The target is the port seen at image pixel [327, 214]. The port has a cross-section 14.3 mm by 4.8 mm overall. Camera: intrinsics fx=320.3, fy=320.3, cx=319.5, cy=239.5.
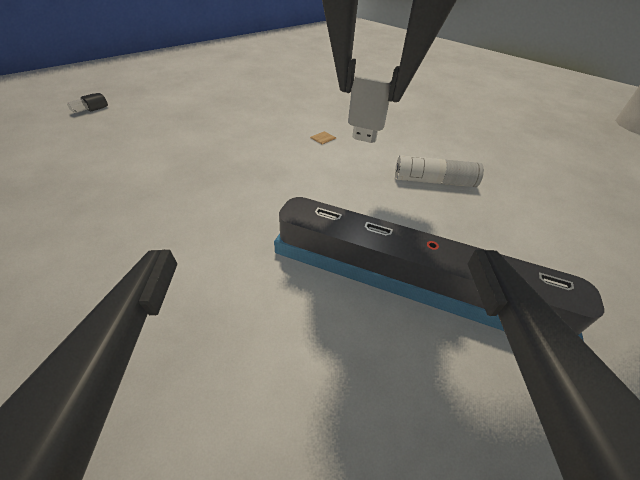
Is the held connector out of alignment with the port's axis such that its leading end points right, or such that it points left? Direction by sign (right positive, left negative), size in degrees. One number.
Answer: 0

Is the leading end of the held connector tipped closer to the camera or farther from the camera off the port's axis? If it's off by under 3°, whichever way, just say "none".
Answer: none

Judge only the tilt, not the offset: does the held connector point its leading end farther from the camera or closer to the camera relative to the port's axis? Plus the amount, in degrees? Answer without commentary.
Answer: 0°

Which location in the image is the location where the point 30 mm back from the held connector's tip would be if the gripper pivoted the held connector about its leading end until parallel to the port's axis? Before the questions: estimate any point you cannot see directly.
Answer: (371, 86)

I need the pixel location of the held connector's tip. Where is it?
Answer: (363, 139)

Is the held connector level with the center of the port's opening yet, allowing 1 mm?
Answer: no

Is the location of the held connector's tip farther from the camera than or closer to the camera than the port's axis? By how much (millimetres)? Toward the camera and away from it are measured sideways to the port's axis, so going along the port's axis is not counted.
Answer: farther, 25.0 mm

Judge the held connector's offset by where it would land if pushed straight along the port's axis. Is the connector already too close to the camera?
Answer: No

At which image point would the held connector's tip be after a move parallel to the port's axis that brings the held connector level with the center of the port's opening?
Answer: (355, 193)

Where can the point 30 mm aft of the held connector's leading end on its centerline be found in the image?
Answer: (371, 86)

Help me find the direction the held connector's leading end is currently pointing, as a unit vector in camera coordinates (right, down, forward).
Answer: [-0.05, 0.71, 0.70]
